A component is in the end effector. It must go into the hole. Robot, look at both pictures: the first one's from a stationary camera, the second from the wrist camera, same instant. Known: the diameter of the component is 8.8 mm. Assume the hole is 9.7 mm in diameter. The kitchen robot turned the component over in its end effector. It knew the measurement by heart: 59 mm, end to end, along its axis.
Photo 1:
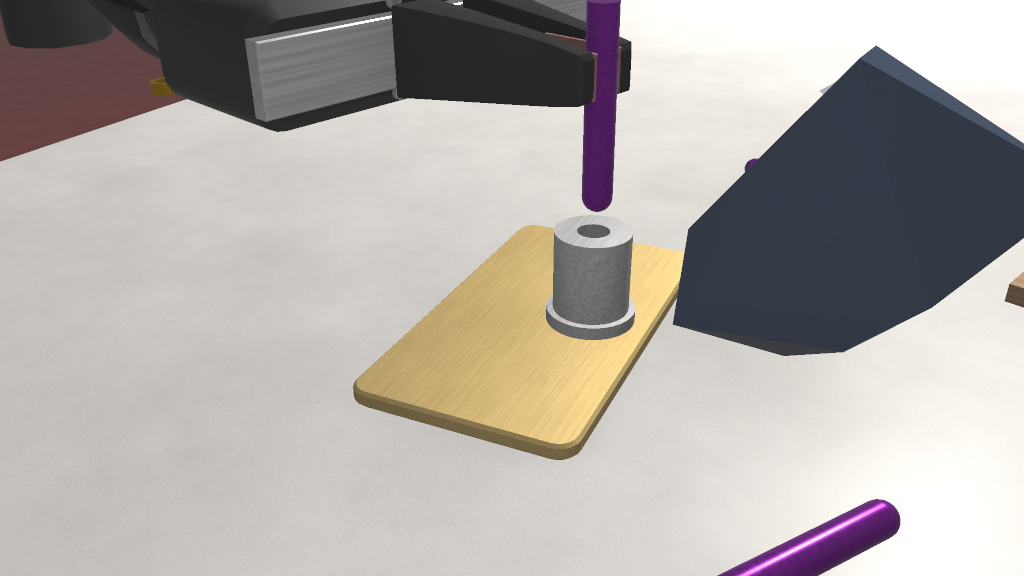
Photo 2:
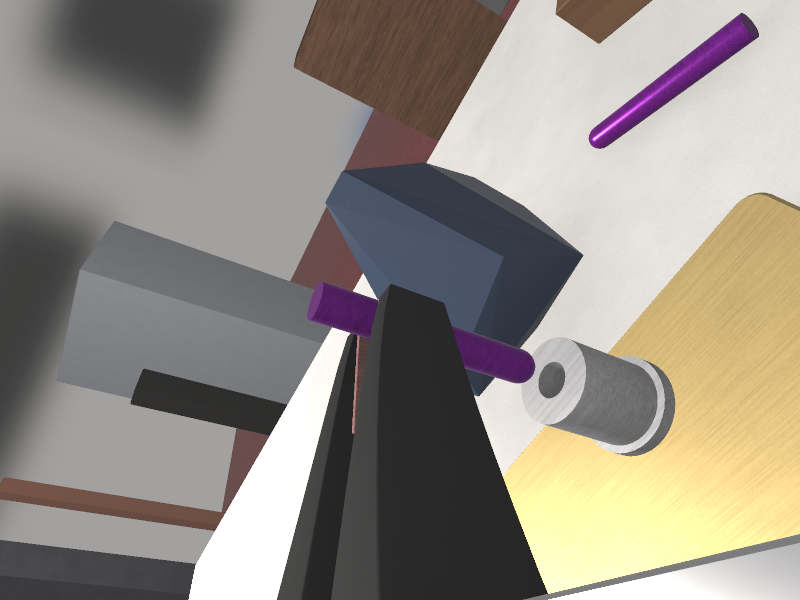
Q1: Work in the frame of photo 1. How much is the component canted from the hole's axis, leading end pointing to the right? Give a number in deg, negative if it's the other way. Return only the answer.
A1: 0
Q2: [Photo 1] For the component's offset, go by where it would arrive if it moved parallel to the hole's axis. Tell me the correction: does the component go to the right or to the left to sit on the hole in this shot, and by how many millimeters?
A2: To the left, 0.6 millimeters
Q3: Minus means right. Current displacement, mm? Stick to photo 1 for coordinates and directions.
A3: -0.6 mm
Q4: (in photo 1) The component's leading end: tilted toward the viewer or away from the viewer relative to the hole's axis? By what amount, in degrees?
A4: Toward, 1°
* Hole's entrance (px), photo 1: (593, 231)
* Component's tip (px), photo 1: (596, 210)
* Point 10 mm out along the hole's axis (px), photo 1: (594, 199)
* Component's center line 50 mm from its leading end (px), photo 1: (602, 34)
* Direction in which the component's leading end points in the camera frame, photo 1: [0.01, 0.89, 0.46]
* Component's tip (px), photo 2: (530, 370)
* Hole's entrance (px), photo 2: (551, 379)
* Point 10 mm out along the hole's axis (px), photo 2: (521, 369)
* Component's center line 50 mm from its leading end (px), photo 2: (352, 312)
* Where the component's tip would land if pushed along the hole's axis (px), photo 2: (550, 377)
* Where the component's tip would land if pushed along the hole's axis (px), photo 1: (595, 231)
